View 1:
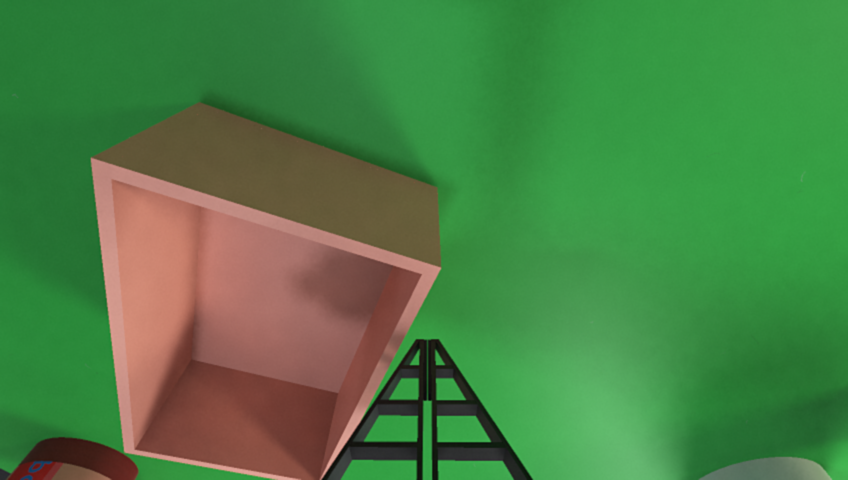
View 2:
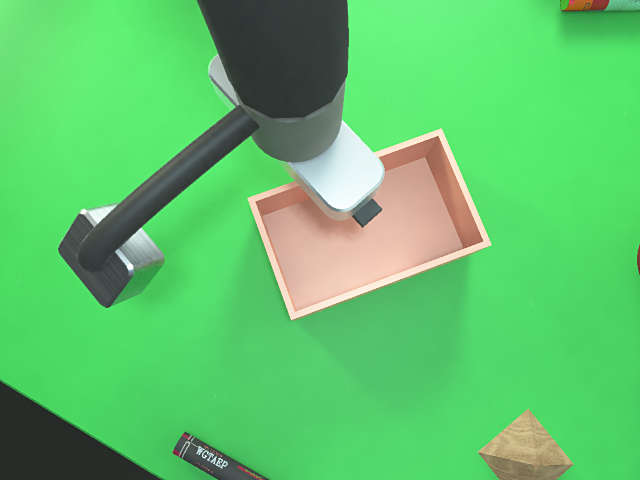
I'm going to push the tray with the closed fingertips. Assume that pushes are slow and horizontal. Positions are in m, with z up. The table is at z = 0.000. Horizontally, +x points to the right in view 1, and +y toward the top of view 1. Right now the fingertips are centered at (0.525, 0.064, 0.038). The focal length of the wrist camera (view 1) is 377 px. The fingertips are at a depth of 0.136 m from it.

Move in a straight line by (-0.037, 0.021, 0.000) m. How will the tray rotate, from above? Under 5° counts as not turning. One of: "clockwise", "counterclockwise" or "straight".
counterclockwise
